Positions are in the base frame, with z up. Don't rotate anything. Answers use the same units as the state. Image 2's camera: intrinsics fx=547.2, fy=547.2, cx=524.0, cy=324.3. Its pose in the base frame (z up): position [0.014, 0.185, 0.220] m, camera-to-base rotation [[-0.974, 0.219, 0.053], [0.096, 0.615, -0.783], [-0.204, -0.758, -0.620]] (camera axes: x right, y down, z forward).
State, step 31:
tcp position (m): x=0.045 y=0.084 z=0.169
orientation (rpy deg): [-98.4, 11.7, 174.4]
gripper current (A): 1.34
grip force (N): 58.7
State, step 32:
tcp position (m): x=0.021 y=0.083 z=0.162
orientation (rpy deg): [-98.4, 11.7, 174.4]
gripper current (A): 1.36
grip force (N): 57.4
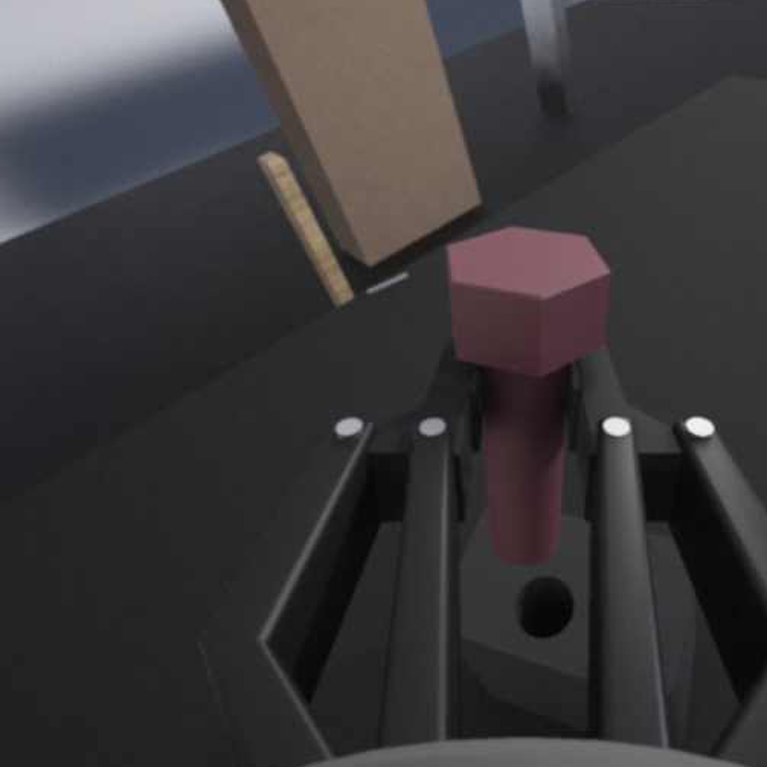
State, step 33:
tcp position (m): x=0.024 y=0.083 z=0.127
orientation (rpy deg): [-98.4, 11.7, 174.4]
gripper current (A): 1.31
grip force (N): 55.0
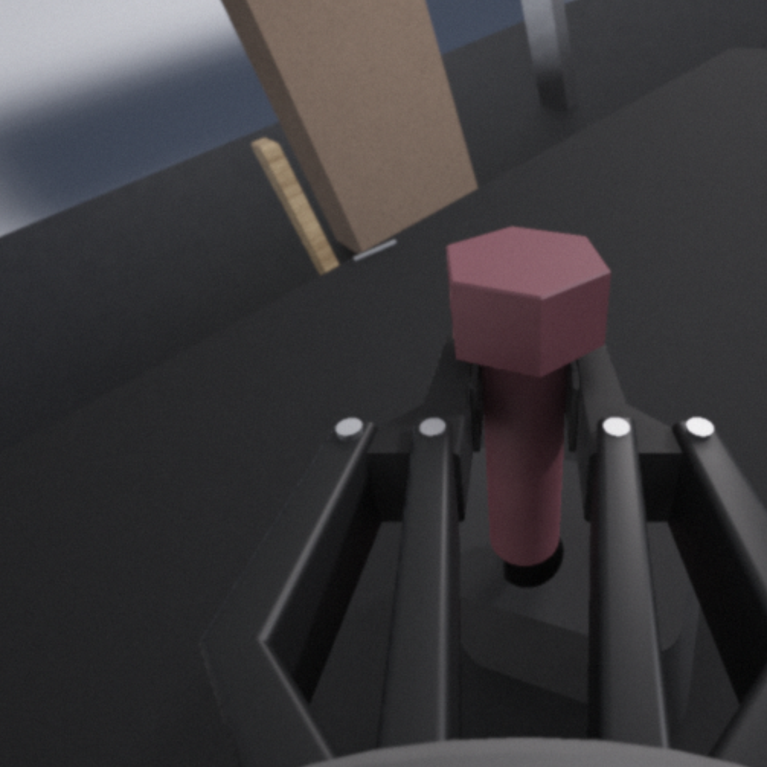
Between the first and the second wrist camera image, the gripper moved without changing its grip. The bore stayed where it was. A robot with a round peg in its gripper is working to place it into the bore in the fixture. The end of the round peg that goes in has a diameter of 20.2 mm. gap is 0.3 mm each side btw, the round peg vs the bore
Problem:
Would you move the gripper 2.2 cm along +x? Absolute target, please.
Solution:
x=0.046 y=0.083 z=0.127
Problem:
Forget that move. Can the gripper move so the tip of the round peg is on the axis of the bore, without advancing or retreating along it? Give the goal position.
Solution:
x=0.024 y=0.083 z=0.127
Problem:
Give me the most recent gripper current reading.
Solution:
1.31 A
